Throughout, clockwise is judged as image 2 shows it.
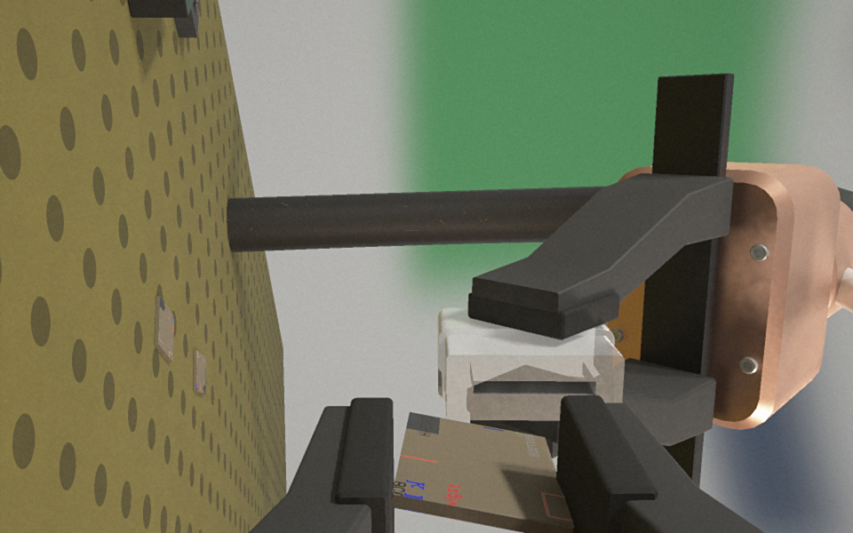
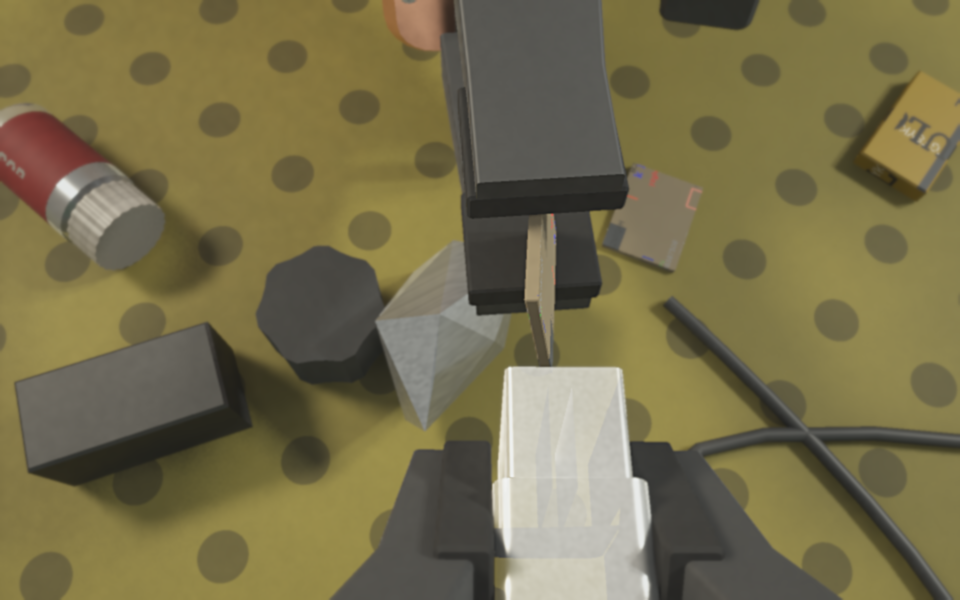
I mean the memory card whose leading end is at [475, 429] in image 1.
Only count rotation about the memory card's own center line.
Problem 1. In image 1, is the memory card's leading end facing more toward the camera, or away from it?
Away

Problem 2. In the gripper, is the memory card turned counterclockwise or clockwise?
Counterclockwise

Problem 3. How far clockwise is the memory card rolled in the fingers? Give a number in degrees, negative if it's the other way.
-10.2
